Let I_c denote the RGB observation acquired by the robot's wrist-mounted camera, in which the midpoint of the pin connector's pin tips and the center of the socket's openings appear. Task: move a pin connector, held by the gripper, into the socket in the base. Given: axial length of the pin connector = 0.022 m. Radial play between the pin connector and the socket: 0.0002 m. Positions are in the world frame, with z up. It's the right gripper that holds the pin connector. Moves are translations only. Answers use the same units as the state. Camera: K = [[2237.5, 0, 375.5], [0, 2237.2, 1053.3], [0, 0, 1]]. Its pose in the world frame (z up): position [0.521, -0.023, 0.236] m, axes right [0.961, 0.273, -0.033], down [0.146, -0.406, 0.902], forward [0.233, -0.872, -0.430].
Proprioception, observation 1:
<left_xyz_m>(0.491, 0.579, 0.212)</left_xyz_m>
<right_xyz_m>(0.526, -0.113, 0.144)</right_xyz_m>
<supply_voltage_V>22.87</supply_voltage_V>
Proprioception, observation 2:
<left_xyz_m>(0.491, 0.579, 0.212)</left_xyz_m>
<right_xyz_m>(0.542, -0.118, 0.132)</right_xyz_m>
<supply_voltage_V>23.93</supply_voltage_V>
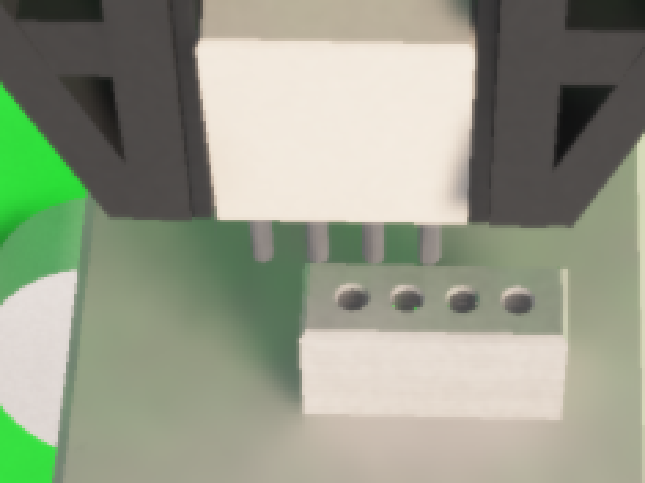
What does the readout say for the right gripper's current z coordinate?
0.132 m

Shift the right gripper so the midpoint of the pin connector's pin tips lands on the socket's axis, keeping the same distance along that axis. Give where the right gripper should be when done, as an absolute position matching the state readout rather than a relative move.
(0.547, -0.116, 0.134)

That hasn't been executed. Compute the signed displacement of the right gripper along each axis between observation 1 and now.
(0.016, -0.005, -0.012)
